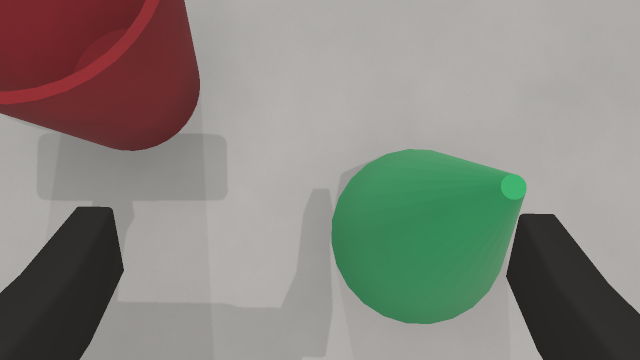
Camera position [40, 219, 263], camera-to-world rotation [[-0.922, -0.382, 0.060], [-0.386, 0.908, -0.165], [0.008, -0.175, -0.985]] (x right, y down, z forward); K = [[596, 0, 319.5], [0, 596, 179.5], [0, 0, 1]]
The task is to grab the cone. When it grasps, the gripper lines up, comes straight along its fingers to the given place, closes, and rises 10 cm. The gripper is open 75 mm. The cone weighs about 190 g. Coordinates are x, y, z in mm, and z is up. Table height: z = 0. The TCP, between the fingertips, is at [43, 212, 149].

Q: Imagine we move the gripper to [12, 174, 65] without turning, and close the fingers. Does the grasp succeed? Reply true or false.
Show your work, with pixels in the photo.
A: Open fingertips: [333, 190] and [556, 194]
Their height above the table: 65 mm
Way in: clear.
The fingers overlap it by 39 mm from their tips.
Width at the pads: 42 mm
Once gripped, the pads press on it about 20° from head-on.
Weight: about 190 g
Center of mass: [434, 226]
The pads can hold that.
Answer: true

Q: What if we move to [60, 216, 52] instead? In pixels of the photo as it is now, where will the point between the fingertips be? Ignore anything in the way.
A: [267, 256]

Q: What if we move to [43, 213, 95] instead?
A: [313, 261]
